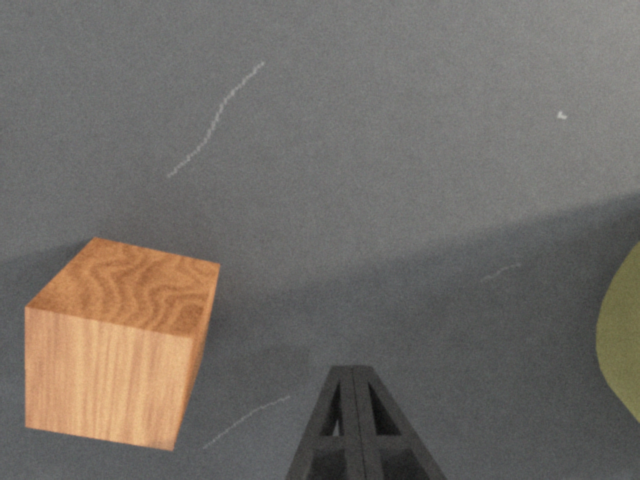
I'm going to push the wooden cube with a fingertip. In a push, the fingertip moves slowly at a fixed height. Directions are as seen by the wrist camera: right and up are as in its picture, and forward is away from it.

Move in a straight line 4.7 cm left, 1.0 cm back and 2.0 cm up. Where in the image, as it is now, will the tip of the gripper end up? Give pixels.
(137, 309)

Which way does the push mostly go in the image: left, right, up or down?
left

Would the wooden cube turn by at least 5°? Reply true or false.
true

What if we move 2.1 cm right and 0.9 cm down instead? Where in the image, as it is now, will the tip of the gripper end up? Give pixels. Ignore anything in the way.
(438, 422)

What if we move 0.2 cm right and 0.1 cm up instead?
(357, 382)

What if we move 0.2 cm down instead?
(350, 394)

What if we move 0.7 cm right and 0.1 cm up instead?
(378, 380)

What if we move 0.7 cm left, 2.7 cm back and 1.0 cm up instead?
(324, 378)
